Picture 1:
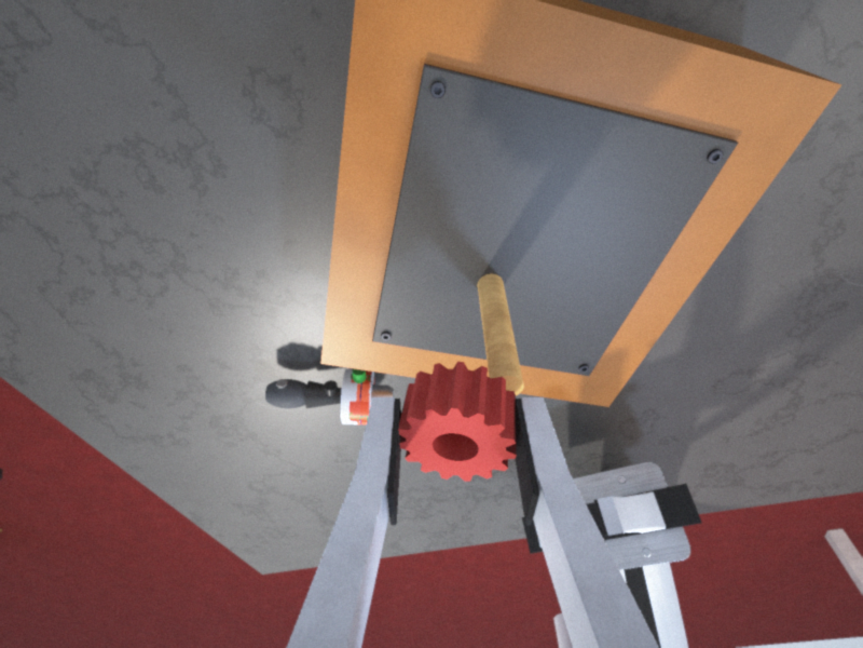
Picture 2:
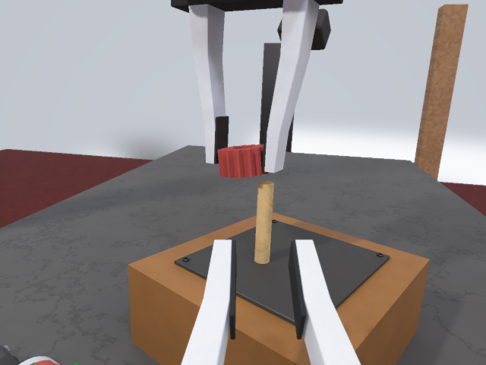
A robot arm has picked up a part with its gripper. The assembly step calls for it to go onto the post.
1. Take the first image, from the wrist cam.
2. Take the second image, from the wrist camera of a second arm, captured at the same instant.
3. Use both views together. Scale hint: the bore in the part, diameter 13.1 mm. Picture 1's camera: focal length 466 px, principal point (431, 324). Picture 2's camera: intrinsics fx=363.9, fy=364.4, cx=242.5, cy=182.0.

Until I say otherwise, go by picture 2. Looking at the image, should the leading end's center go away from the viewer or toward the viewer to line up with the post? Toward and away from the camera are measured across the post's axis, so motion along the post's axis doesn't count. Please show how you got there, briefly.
Picture 2: leading end at (245, 173), post at (266, 182)
Picture 1: leading end at (460, 400), post at (507, 387)
Let g be the gap along the axis, d the offset away from picture 2's camera, and s the offset to the right in picture 2
s ≈ -13.7 mm
In picture 2 it looks 5.6 mm out along the axis: 0.97 g + 0.25 d + 0.01 s = 5.6
In picture 1 it looks 2.1 mm out along the axis: 0.75 g - 0.64 d - 0.15 s = 2.1
Solving: g = 4.6 mm, d = 5.3 mm
=> Toward
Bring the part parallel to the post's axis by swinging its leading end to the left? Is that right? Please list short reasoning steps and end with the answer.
Leading end at (245, 173)
10 mm back along its center line: (244, 158)
If it were straight, that would be at (246, 158)
The difference has a component of 1.9 px to the left
At about 1.53 px/mm, that's 1.9 / 1.53 = 1.2 mm
Its back end leans asin(1.2 / 10) = 7° that way, so its leading end points to the right
=> Yes
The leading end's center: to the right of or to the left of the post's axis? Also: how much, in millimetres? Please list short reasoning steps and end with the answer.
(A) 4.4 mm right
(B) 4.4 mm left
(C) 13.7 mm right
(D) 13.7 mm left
Leading end at (245, 173), post at (266, 182)
Gap along the axis ≈ 4.5 mm
Pushed straight on, it lands at (245, 179)
Its miss has a component of 20.9 px to the left
Scale that way ≈ 1.52 px/mm
Offset = 20.9 / 1.52 = 13.7 mm
=> D
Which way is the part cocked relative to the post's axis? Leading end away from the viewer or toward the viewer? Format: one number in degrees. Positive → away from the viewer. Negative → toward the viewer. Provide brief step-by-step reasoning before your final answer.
If it were straight, the part would be seen about 77° from end-on
It's seen about 80° from end-on
Its back end leans 80 - 77 = 3° away from the viewer, so its leading end points toward the viewer
=> -3
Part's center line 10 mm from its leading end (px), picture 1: (457, 426)
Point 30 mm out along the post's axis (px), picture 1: (521, 472)
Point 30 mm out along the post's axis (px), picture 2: (268, 136)
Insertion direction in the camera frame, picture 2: [-0.04, 0.97, 0.25]
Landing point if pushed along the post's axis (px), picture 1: (460, 389)
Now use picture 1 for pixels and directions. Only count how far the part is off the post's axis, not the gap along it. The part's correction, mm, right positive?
14.7 mm
